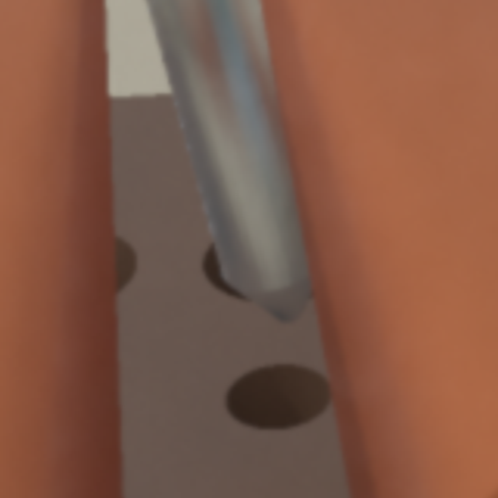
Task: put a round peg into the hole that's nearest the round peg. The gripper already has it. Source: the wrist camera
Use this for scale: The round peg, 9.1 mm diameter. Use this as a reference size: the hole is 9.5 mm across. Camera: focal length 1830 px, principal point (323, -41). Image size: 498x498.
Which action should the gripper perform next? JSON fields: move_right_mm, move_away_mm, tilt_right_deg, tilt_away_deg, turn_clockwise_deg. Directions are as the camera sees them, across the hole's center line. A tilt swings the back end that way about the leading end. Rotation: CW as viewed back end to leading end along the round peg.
{"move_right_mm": -1.6, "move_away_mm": 1.9, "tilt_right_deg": 9, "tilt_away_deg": -2, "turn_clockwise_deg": 0}
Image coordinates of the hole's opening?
(278, 396)
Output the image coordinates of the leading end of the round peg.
(289, 315)
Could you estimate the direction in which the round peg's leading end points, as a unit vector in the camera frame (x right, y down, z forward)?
[0.22, 0.91, 0.36]
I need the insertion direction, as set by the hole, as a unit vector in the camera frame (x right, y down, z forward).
[0.07, 0.92, 0.39]
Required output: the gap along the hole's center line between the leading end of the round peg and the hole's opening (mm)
9.6 mm
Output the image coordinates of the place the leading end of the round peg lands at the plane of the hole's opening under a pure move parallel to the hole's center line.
(298, 407)
